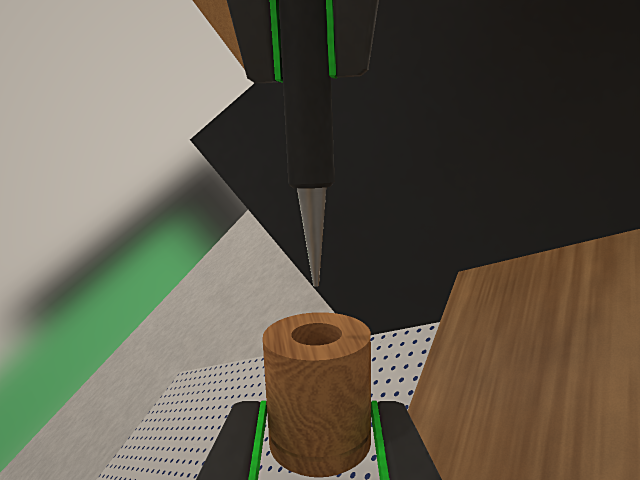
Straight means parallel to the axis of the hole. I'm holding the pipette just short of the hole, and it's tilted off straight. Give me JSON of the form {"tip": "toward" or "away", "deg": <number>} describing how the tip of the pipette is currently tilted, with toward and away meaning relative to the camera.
{"tip": "toward", "deg": 4.5}

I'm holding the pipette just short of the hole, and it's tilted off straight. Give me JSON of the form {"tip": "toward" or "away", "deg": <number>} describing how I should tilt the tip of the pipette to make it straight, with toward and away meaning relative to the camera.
{"tip": "away", "deg": 4.5}
